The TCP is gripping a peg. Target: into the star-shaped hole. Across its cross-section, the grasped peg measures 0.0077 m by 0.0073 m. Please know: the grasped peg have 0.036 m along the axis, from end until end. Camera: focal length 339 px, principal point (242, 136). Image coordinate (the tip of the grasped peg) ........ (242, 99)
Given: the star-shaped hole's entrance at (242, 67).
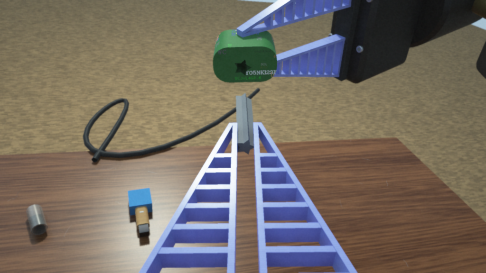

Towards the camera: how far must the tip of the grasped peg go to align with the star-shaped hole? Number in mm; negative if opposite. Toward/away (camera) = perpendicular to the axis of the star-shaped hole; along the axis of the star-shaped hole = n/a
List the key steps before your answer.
Tip at (242, 99), star-shaped hole at (242, 67)
Gap along the axis ≈ 29.2 mm
Pushed straight in, it lands at (242, 70)
Its miss has a component of 3.2 px away from the camera
Scale that way ≈ 1.67 px/mm
Offset = 3.2 / 1.67 = 1.9 mm
=> 1.9
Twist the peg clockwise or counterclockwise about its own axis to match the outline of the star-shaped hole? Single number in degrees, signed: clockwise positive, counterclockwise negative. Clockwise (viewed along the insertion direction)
-1
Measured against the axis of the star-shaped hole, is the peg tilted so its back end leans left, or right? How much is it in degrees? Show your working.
Tip at (242, 99)
30 mm back along its center line: (244, 138)
If it were straight, that would be at (243, 139)
The difference has a component of 1.9 px right
At about 2.45 px/mm, that's 1.9 / 2.45 = 0.8 mm
Its back end leans asin(0.8 / 30) = 2° that way, so its tip points left
=> 2° right
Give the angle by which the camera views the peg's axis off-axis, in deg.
32
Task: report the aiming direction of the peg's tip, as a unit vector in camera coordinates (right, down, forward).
[-0.03, -0.61, 0.79]
